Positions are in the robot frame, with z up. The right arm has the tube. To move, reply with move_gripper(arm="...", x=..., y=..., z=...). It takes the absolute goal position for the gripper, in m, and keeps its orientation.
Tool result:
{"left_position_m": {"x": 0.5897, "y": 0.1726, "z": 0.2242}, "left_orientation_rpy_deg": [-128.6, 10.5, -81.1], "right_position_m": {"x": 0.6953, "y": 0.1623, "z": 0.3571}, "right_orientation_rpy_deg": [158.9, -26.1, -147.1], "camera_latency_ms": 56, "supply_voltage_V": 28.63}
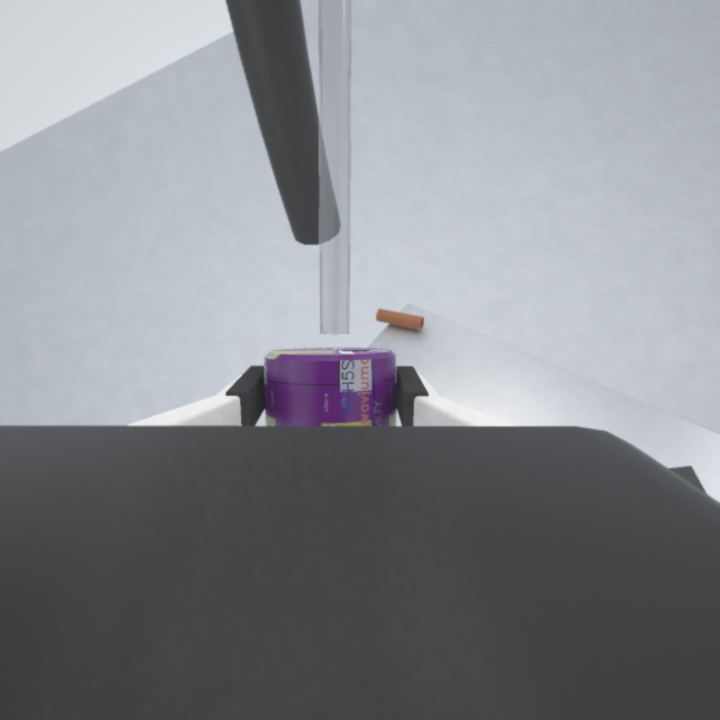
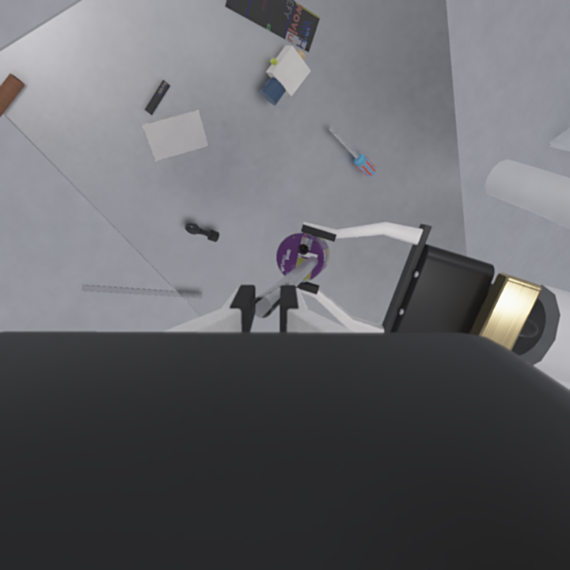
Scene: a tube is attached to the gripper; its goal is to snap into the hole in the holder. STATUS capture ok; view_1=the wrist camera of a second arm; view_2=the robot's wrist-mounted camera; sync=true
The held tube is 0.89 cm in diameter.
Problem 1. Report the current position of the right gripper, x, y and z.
{"x": 0.6953, "y": 0.1623, "z": 0.3571}
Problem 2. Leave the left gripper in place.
move_gripper(arm="left", x=0.5897, y=0.1726, z=0.2242)
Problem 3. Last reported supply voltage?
28.63 V
